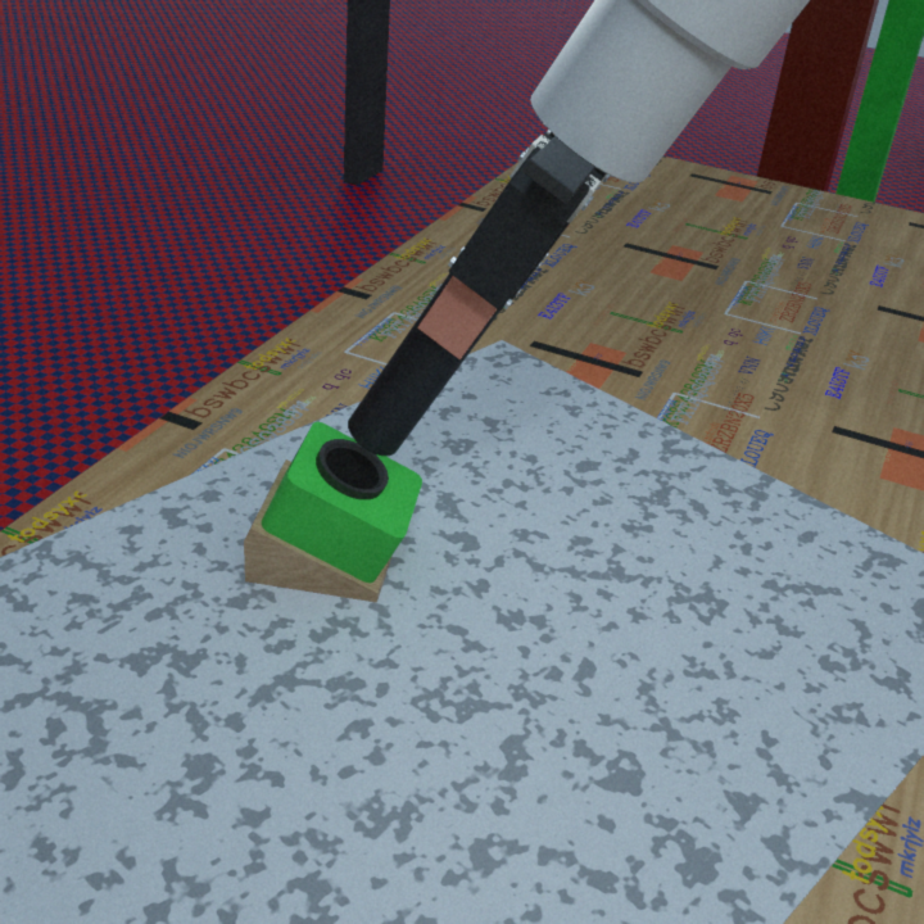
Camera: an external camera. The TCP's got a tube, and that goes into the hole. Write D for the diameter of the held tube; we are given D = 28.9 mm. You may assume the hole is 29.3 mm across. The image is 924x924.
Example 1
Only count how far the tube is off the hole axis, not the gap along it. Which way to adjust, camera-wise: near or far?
Near.
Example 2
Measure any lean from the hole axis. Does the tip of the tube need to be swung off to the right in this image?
Yes.
